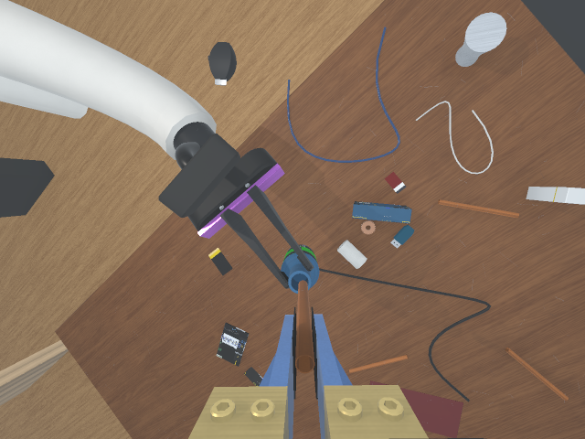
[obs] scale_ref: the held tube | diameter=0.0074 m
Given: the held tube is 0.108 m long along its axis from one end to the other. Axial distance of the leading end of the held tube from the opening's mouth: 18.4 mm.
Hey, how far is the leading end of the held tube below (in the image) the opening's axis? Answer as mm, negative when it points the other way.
-2.9
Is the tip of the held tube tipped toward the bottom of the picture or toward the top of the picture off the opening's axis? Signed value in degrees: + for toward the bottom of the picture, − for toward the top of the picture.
0
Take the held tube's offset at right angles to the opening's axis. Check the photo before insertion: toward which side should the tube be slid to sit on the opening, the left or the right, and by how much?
The left, 2.6 mm
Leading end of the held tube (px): (303, 284)
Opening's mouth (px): (299, 282)
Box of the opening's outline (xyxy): [290, 273, 308, 291]
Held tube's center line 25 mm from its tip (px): (303, 294)
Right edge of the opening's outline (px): (308, 282)
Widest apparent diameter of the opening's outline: 18 px
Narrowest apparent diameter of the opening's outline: 17 px
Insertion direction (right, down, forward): [0.02, -0.04, 1.00]
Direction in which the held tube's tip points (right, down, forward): [0.02, -0.04, 1.00]
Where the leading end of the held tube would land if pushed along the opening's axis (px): (302, 279)
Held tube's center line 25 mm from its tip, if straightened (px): (303, 294)
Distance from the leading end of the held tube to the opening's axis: 3.9 mm
